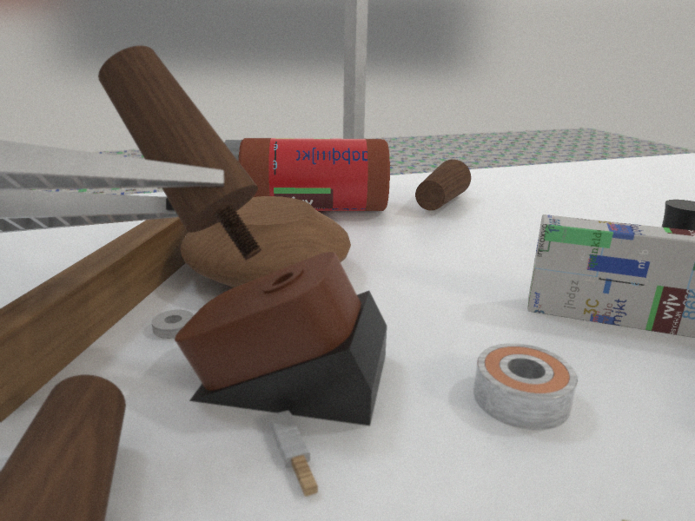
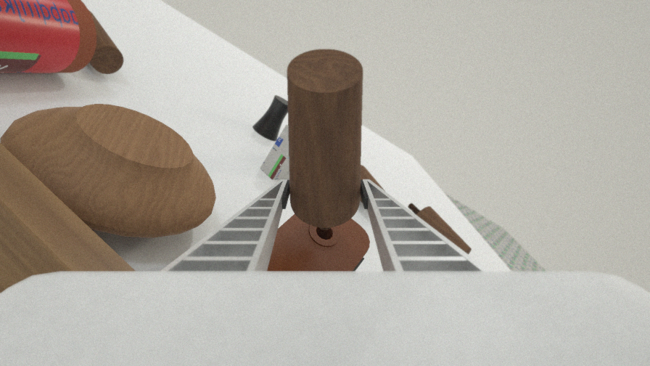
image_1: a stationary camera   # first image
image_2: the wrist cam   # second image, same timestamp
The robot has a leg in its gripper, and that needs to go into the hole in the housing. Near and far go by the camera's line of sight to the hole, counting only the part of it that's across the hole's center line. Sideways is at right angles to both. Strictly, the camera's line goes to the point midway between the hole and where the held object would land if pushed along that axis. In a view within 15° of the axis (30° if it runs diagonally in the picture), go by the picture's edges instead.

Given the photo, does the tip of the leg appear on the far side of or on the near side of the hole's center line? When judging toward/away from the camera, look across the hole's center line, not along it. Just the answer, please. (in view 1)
far side
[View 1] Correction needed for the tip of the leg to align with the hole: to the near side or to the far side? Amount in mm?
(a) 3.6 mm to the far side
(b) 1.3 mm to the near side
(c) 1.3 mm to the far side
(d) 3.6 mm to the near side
d
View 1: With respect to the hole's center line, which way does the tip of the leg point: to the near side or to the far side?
near side
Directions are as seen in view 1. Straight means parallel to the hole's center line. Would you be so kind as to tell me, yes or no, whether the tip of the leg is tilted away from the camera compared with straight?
No
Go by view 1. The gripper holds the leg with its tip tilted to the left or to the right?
The tip is tilted to the right.
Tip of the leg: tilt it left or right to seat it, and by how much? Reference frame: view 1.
Left by 5°
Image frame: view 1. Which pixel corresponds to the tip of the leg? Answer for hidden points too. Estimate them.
[253, 254]
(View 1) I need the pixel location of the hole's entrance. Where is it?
[282, 278]
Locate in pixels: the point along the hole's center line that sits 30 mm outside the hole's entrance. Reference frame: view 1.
[244, 209]
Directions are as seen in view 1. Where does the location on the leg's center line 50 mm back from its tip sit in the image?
[181, 146]
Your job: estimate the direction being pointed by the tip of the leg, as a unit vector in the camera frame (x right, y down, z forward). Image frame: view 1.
[0.56, 0.83, -0.03]
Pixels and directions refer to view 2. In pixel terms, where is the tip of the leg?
[325, 223]
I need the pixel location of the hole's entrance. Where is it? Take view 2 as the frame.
[324, 231]
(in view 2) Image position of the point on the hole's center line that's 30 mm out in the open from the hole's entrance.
[345, 197]
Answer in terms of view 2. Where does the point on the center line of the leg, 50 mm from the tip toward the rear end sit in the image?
[325, 153]
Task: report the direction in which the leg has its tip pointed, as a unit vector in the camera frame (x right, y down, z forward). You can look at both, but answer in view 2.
[0.00, 0.64, 0.77]
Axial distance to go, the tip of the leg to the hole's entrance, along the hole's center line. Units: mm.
12.8 mm
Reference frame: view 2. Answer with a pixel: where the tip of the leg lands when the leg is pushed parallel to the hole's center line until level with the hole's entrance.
[317, 237]
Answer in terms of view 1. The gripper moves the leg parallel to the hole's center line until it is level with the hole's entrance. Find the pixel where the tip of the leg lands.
[269, 283]
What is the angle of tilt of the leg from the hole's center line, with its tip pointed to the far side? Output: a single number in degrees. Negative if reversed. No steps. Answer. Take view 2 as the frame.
+11
